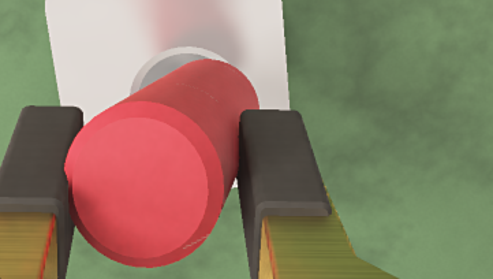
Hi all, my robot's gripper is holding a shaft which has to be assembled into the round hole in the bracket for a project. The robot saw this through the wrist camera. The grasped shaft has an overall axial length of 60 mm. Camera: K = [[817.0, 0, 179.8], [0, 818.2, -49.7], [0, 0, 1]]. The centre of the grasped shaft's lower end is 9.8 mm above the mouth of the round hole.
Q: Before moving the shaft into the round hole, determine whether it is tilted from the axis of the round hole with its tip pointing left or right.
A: right
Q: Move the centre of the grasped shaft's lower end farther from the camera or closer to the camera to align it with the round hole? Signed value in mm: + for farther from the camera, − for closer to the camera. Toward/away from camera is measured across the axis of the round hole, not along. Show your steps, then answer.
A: Tip at [209, 109], round hole at [186, 99]
Gap along the axis ≈ 9.8 mm
Pushed straight in, it lands at [207, 86]
Its miss has a component of 12.3 px closer to the camera
Scale that way ≈ 4.61 px/mm
Offset = 12.3 / 4.61 = 2.7 mm
Answer: 2.7
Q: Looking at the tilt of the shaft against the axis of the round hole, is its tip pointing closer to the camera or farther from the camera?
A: farther
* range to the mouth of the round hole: 16.4 cm
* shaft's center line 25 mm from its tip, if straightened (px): [216, 184]
